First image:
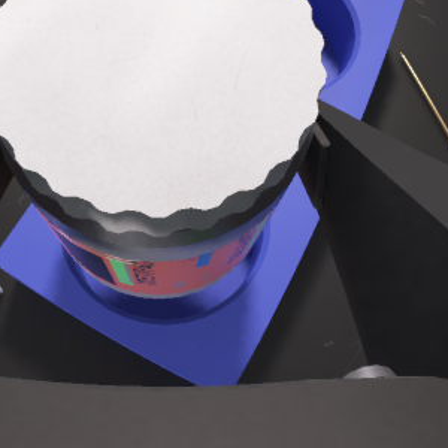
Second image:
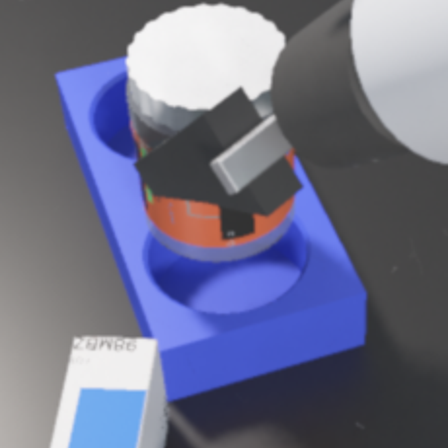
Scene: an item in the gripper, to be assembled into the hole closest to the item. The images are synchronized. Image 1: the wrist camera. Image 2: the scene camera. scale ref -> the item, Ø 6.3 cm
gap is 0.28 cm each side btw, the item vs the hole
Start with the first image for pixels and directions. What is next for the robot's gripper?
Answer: It's lined up and straight, so guide it straight in.
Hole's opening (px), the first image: [164, 219]
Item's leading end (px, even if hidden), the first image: [158, 195]
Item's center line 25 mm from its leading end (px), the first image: [157, 165]
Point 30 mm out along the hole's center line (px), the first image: [164, 191]
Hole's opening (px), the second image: [226, 249]
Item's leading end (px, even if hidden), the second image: [220, 208]
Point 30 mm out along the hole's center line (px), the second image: [222, 200]
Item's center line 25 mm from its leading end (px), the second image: [216, 165]
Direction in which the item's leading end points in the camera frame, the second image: [0.01, 0.64, 0.77]
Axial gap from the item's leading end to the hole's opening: 26.4 mm
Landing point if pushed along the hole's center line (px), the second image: [224, 251]
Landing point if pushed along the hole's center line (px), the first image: [159, 219]
